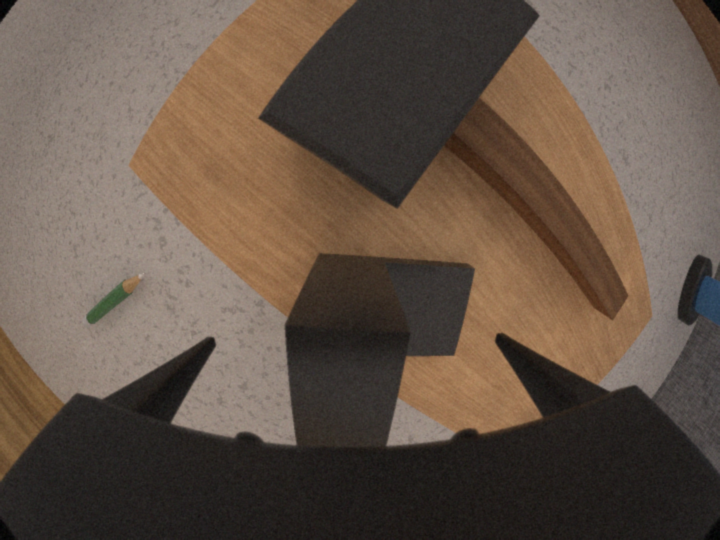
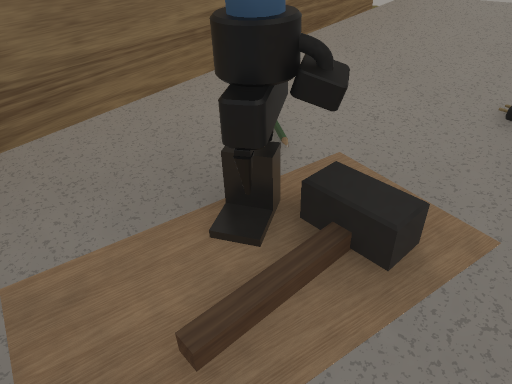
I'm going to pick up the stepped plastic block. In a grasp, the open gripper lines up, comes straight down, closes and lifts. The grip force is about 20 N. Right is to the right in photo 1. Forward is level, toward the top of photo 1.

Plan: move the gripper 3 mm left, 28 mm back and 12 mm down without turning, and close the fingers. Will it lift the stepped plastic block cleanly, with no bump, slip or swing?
Yes.
